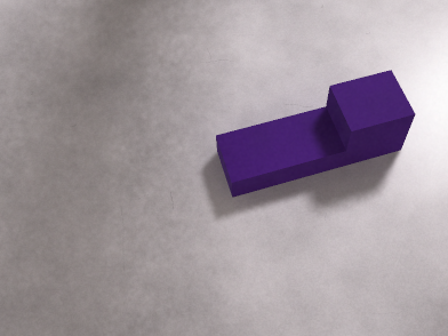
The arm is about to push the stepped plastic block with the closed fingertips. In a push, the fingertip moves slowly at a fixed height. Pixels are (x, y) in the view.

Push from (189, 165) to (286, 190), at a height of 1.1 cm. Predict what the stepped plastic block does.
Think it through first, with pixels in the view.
In the view, it goes mostly right.
The center of mass is at (327, 133).
The push's line passes below the center of mass.
Pushing right, below the center of mass, turns it counterclockwise.
Answer: It slides, and turns counterclockwise by about 20° (seen from above).
